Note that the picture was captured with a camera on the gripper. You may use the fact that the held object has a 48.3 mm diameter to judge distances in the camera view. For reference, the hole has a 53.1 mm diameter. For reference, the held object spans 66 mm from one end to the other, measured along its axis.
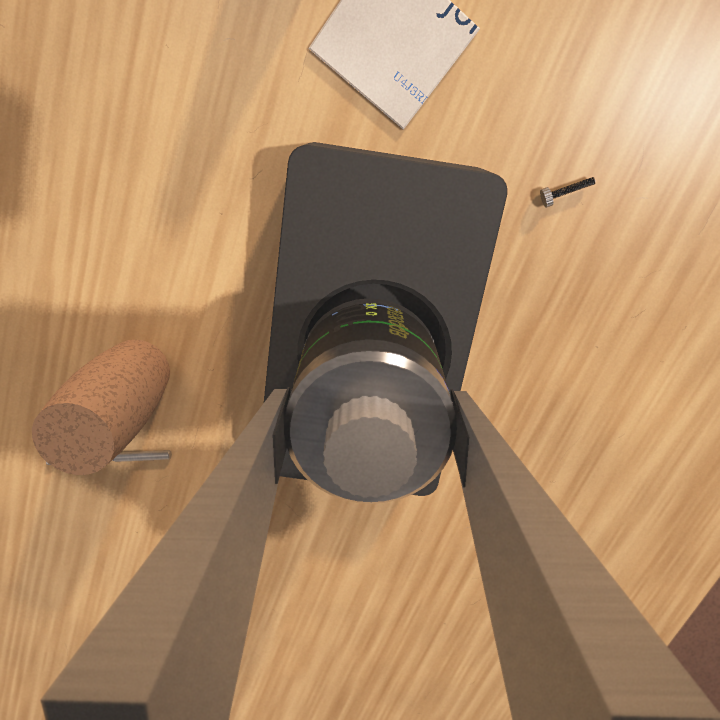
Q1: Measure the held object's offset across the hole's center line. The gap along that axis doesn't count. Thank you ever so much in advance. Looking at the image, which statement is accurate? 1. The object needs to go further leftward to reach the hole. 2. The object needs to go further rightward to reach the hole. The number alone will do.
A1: 2

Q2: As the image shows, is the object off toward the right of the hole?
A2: No

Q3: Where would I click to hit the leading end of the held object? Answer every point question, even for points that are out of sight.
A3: [369, 361]

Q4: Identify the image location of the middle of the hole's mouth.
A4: [374, 355]

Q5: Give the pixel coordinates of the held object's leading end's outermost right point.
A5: [430, 360]

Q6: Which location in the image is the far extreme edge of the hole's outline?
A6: [375, 418]

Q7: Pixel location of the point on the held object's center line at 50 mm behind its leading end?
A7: [369, 428]

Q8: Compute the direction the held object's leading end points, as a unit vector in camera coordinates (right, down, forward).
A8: [0.03, -0.37, 0.93]

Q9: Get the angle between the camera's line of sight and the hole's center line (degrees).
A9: 21.7°

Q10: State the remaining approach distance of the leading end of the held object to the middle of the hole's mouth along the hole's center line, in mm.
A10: 5.3 mm

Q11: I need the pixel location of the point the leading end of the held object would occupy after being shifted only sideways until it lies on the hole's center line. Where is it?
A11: [374, 360]

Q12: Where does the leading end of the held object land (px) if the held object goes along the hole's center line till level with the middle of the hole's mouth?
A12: [369, 355]
